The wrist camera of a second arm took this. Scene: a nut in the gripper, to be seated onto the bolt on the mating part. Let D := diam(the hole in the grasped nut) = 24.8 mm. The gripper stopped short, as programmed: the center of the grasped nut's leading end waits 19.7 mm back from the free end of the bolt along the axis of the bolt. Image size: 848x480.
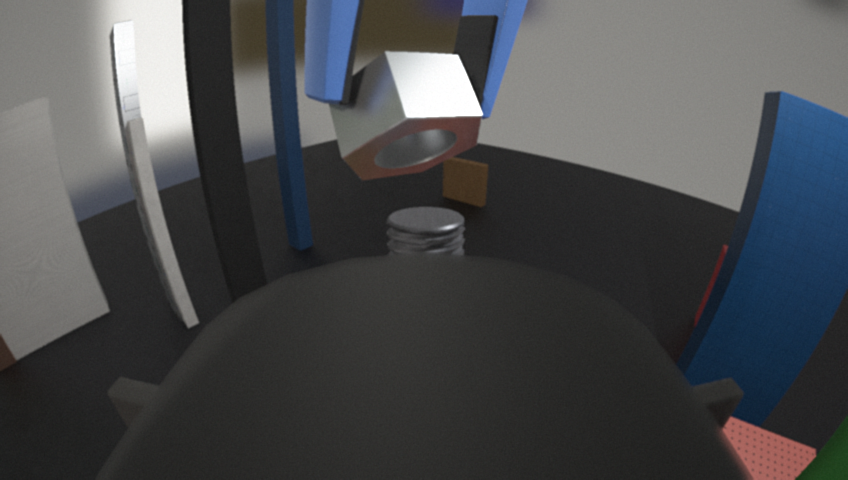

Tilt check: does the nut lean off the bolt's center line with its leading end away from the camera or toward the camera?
Toward

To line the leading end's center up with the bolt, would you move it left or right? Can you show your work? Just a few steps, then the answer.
Leading end at [416, 150], bolt at [425, 216]
Gap along the axis ≈ 19.7 mm
Pushed straight on, it lands at [416, 215]
Its miss has a component of 8.8 px left
Scale that way ≈ 3.34 px/mm
Offset = 8.8 / 3.34 = 2.6 mm
Answer: Right

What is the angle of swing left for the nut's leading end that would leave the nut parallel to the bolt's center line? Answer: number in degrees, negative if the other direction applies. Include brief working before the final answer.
Leading end at [416, 150]
20 mm back along its center line: [397, 93]
If it were straight, that would be at [415, 81]
The difference has a component of 19.2 px left
At about 3.43 px/mm, that's 19.2 / 3.43 = 5.6 mm
Its tail end leans asin(5.6 / 20) = 16° that way, so its leading end points right
Answer: 16
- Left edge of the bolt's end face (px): [389, 216]
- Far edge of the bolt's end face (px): [425, 207]
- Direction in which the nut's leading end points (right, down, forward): [0.28, 0.95, -0.10]
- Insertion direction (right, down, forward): [0.01, 0.93, 0.38]
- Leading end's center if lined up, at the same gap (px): [425, 150]
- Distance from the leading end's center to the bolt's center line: 2.8 mm
